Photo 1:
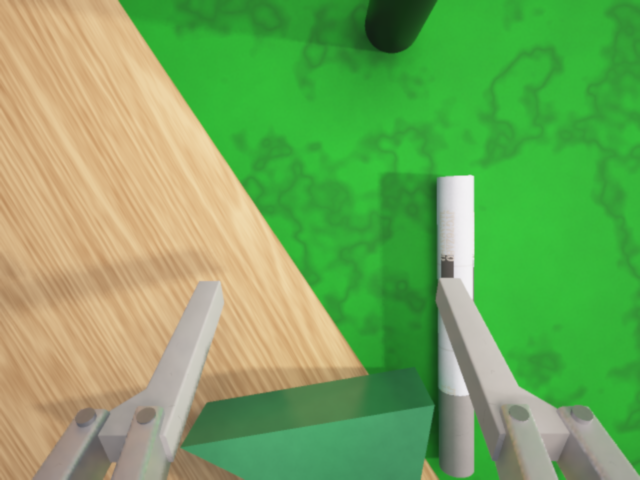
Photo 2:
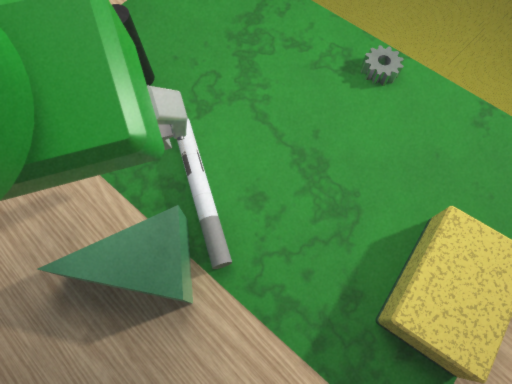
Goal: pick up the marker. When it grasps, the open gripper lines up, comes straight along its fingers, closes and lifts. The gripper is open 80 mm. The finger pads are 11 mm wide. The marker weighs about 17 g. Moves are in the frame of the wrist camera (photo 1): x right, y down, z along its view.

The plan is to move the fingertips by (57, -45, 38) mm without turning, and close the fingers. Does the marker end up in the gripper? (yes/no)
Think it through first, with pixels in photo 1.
Open fingertips: (364, 185) and (538, 182)
Their height above the table: 5 mm
Way in: clear.
The fingers overlap it by 15 mm from their tips.
Width at the pads: 15 mm
Once gripped, the pads press on it head-on.
Weight: about 17 g
Center of mass: (455, 327)
The pads can hold that.
Answer: yes

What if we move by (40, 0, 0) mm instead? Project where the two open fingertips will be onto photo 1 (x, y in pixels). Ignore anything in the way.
(329, 292) and (544, 290)

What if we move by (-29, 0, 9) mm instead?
(154, 289) and (356, 287)

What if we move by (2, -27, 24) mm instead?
(240, 223) and (426, 220)

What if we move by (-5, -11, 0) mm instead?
(210, 262) and (424, 259)

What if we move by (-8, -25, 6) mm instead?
(206, 225) and (412, 223)

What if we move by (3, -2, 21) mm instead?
(241, 282) and (430, 280)

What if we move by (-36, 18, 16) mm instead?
(143, 331) and (338, 329)

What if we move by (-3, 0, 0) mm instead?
(213, 292) and (428, 290)
